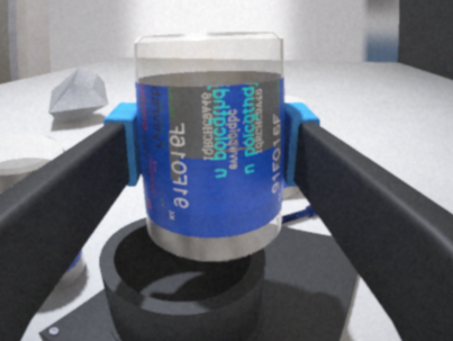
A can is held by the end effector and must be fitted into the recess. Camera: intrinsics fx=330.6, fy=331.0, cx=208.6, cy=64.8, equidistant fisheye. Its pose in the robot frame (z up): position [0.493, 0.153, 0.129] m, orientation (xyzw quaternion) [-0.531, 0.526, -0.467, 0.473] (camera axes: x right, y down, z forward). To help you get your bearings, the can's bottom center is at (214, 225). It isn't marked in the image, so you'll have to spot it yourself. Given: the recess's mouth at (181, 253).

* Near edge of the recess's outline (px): (179, 302)
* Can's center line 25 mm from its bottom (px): (212, 167)
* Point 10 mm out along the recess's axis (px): (180, 234)
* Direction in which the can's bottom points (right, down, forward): [0.03, 1.00, 0.06]
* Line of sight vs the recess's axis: 51°
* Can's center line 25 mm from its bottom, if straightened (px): (214, 169)
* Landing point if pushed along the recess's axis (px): (214, 246)

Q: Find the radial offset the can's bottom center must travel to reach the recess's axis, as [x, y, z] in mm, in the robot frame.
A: [-5.2, 12.6, 0.0]

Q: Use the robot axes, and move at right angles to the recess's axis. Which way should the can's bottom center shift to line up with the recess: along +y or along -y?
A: +y

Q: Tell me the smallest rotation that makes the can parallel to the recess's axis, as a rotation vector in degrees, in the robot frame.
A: [2, -3, 0]

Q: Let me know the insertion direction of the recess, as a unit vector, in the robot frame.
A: [0.00, 0.00, -1.00]

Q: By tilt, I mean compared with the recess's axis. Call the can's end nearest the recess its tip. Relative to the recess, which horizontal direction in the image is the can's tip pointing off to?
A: Right

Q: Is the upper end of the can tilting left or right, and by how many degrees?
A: Left, 2 degrees

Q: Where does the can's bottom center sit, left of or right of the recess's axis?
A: Right

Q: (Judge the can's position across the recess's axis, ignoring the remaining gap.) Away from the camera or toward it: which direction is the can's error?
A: Away from the camera.

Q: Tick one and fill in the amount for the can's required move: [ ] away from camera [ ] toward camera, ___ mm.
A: Toward camera, 4.5 mm

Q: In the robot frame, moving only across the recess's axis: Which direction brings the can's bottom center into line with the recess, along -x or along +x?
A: -x

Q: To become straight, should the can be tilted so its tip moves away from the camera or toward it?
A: It should be tilted so its tip moves away from the camera.
